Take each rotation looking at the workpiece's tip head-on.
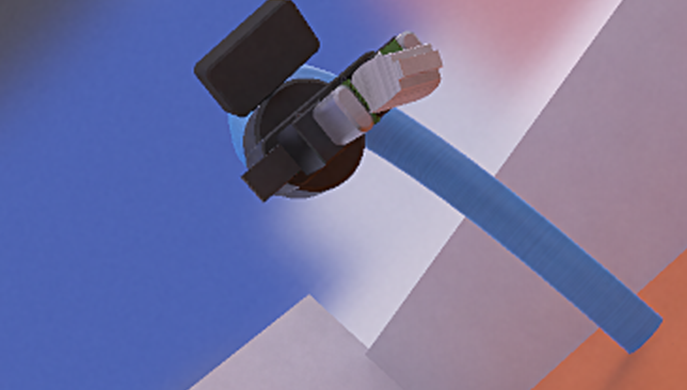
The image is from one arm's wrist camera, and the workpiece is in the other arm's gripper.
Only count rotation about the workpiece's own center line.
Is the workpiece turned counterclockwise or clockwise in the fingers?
Clockwise
